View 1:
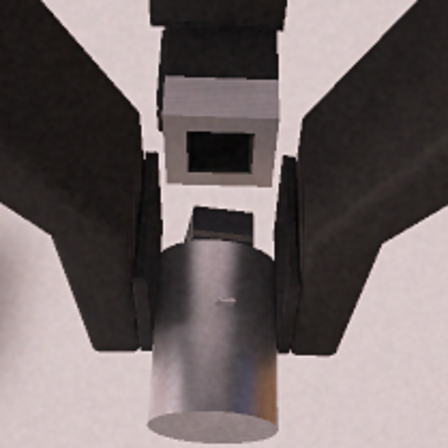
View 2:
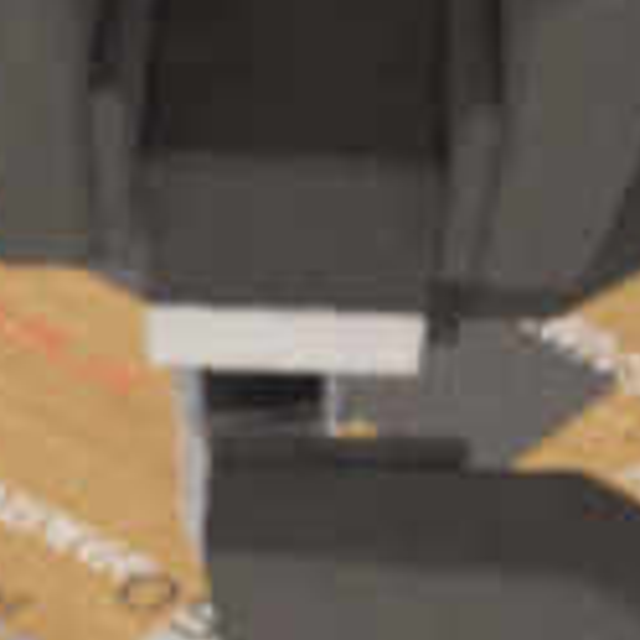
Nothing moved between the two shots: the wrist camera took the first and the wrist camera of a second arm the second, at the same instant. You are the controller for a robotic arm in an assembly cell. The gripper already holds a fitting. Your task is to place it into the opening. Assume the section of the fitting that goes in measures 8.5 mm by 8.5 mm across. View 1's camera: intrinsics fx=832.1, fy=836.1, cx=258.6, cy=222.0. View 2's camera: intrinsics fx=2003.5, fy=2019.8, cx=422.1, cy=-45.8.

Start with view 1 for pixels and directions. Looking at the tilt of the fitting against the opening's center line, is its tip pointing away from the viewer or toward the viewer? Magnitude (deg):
0°
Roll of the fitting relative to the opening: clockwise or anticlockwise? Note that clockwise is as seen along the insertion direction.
Clockwise
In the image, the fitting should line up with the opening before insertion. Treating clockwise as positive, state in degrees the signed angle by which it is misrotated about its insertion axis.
+10°
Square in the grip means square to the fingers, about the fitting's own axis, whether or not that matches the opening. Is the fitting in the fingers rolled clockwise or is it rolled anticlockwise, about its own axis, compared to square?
Clockwise
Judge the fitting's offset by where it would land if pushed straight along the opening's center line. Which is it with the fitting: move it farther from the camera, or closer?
Move it closer to the camera, 1.8 mm.
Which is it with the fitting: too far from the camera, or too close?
Too far from the camera, 1.8 mm.
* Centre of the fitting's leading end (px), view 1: (218, 224)
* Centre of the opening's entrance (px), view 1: (220, 153)
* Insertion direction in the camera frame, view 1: [0.00, -0.84, 0.55]
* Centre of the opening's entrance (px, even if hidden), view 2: (288, 250)
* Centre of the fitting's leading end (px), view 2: (258, 328)
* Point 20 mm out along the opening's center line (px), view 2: (282, 385)
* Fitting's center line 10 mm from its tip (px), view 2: (256, 391)
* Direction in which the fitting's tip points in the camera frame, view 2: [0.08, -0.60, -0.79]
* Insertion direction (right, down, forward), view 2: [0.08, -0.60, -0.79]
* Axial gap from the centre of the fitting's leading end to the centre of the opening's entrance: 11.4 mm
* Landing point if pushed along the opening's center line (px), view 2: (260, 248)
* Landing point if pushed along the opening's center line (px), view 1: (220, 160)
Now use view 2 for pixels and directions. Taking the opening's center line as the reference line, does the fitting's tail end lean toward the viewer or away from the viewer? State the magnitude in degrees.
0°
